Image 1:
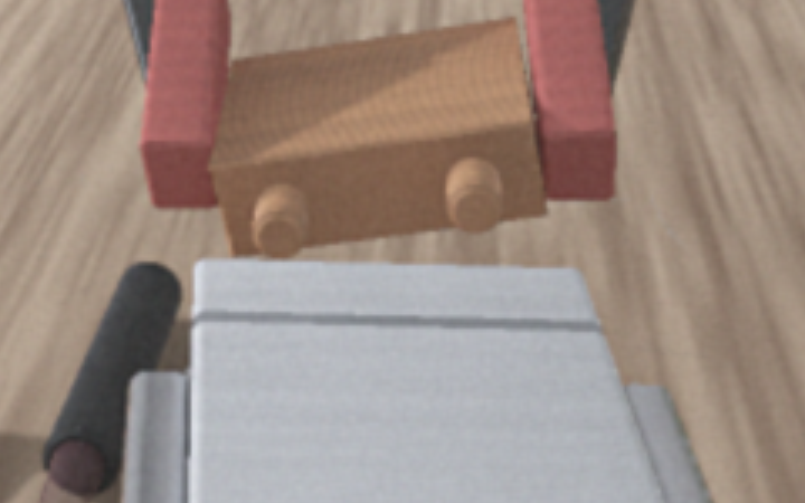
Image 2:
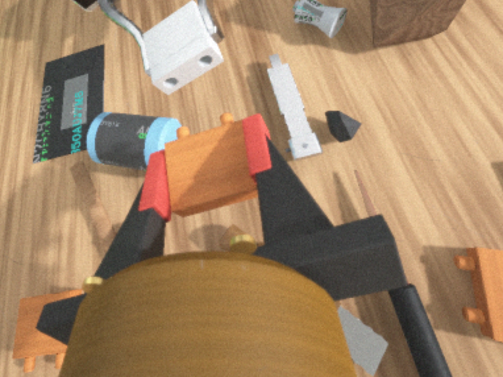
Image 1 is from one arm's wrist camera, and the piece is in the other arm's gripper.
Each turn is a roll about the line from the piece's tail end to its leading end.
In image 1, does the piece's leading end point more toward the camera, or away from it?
Toward
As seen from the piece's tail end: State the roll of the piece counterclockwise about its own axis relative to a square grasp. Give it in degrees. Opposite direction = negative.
-7
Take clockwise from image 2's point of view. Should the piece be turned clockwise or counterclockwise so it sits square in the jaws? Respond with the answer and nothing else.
Counterclockwise
